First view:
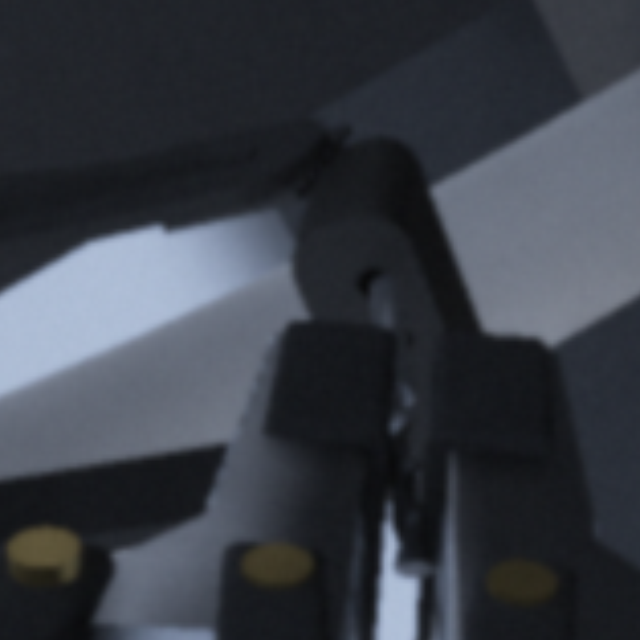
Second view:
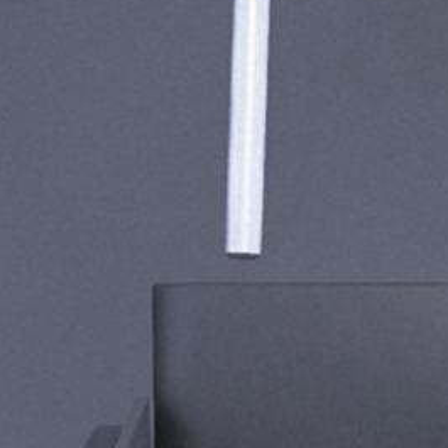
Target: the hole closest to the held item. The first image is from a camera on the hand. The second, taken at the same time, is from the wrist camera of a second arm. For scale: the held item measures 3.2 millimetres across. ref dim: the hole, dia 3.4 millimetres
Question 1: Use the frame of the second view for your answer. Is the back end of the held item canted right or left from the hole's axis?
right
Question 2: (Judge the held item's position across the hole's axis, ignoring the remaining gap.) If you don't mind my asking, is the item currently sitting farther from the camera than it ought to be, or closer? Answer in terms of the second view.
farther
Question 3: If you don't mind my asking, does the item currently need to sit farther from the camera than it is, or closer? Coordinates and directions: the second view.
closer
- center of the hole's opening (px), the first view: (373, 283)
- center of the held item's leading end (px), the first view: (386, 288)
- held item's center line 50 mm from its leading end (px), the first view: (413, 564)
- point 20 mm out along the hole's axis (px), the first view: (362, 374)
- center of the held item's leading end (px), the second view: (242, 257)
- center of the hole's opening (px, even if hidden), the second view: (241, 284)
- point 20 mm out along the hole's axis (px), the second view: (239, 47)
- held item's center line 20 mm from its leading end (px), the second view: (250, 27)
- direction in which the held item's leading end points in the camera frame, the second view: [-0.03, 1.00, 0.01]
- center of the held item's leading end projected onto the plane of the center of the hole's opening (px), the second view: (242, 284)
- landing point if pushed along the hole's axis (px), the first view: (387, 279)
